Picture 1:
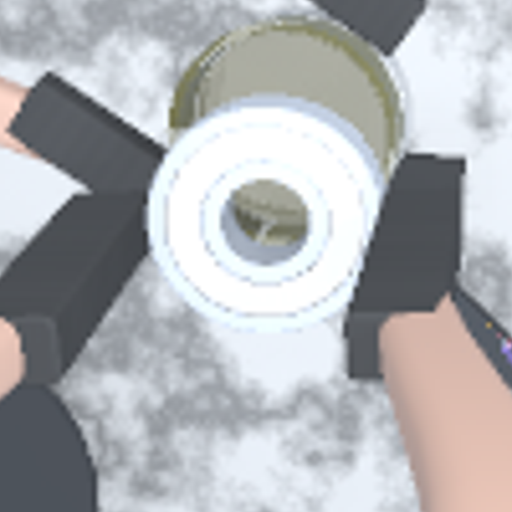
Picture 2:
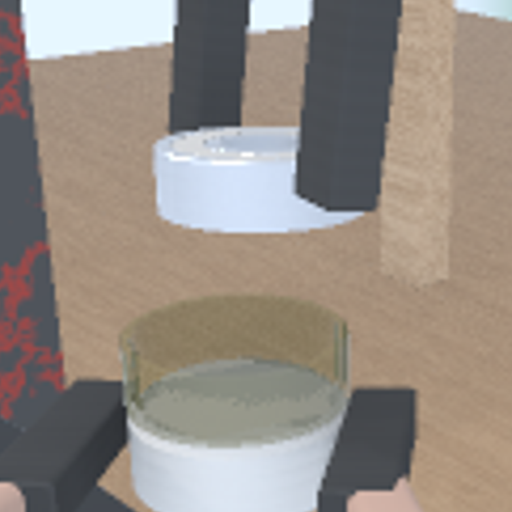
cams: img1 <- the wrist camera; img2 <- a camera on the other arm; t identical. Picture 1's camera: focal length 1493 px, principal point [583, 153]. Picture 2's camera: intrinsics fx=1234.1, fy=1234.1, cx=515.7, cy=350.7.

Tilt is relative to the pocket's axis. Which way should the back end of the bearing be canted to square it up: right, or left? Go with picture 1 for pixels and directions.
It should be canted left.

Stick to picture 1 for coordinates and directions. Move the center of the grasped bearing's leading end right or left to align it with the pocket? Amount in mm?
Left, 1.9 mm

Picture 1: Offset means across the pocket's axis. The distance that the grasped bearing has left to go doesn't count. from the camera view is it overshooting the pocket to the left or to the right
to the right

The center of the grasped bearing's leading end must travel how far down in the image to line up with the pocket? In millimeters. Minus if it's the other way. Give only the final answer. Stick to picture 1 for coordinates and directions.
-6.0

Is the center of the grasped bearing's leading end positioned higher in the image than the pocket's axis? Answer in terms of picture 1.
No
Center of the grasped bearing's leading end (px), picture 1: [275, 204]
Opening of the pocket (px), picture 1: [282, 135]
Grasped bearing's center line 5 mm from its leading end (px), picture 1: [269, 214]
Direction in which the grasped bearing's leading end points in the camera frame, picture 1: [-0.07, -0.21, 0.98]
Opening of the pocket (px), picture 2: [236, 332]
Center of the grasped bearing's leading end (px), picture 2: [263, 207]
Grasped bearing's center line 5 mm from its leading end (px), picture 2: [262, 172]
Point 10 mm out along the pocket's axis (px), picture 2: [232, 266]
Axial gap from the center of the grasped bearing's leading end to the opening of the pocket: 17.0 mm
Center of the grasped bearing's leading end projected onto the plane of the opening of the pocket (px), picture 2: [268, 320]
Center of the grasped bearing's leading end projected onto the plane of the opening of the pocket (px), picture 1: [298, 178]

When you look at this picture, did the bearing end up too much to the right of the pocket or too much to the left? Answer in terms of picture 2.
right

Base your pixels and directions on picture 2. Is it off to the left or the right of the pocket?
right
